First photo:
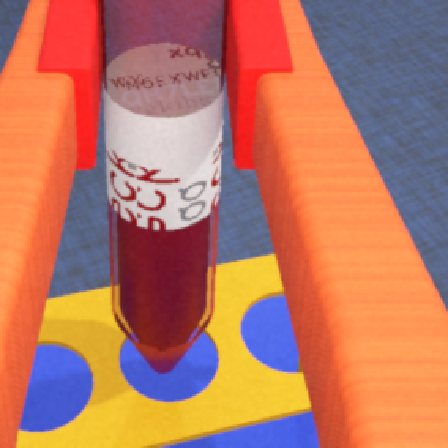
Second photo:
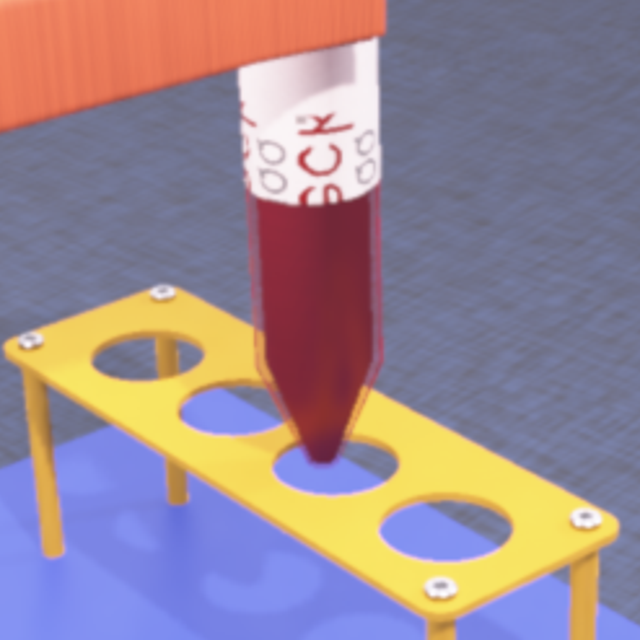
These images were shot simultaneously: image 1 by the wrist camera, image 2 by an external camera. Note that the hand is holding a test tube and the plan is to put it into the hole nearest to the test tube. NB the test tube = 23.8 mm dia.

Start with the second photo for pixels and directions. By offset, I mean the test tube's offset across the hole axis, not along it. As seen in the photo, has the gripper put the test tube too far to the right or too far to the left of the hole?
It has put it too far to the left.

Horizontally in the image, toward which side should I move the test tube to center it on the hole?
The right.

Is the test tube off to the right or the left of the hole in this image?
The left

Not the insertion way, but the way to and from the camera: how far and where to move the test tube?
0.6 mm closer to the camera
